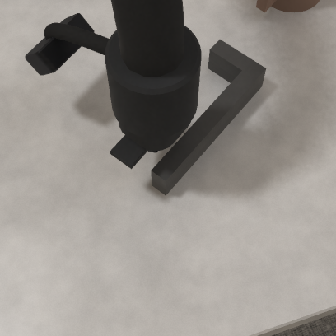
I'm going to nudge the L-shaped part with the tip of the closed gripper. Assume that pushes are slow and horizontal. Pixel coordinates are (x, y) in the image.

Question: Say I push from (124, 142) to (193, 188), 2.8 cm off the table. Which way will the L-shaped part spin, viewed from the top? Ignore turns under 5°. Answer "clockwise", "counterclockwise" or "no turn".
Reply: counterclockwise
